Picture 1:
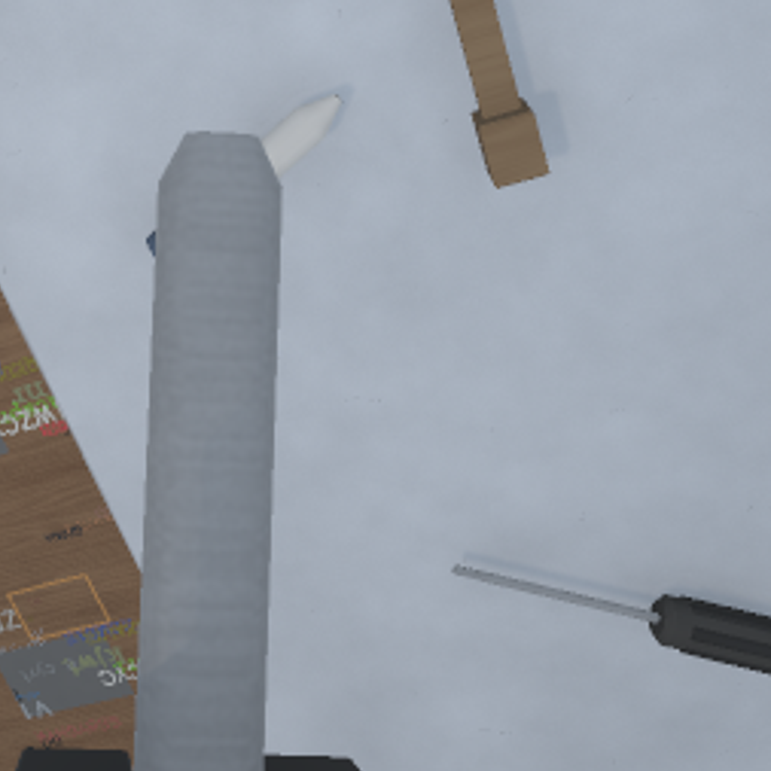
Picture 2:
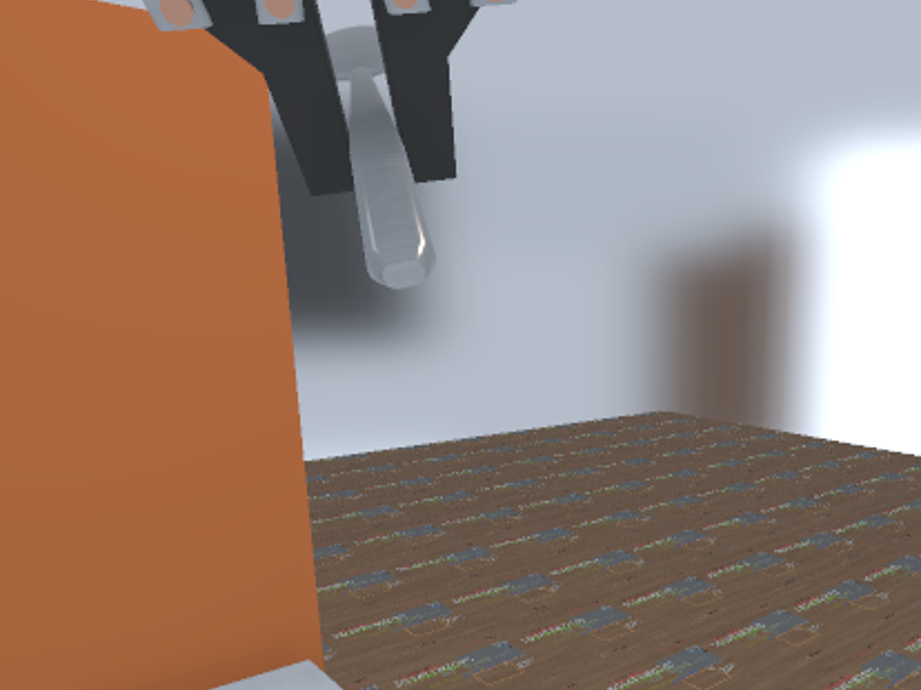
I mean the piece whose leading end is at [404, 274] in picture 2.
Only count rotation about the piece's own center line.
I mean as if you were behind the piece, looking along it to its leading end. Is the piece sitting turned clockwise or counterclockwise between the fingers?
clockwise
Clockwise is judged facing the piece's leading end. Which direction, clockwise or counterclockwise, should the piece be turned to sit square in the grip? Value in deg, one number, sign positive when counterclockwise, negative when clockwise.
-5
